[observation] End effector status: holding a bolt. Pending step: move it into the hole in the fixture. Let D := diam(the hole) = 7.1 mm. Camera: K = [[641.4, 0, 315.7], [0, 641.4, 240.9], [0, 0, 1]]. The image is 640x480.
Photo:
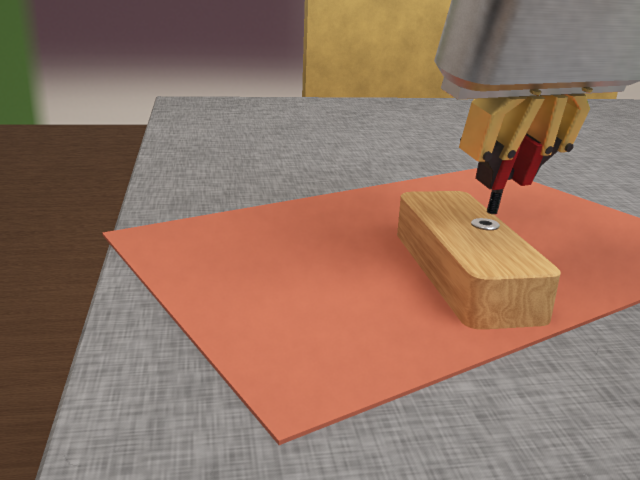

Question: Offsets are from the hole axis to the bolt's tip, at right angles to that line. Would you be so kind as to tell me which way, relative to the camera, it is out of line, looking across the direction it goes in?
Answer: Away from the camera

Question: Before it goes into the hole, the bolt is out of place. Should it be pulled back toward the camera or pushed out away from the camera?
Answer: Pulled back

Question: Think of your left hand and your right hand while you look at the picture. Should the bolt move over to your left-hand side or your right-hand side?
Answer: It should move over to the left-hand side.

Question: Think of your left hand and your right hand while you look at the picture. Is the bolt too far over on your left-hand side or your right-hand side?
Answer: It's too far over on the right-hand side.

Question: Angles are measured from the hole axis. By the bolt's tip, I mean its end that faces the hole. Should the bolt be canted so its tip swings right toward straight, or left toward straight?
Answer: Right

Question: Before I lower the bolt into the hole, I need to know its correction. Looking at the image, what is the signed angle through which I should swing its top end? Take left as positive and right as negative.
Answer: 4.9°

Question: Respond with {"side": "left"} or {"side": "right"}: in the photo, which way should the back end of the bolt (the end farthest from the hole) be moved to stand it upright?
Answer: {"side": "left"}
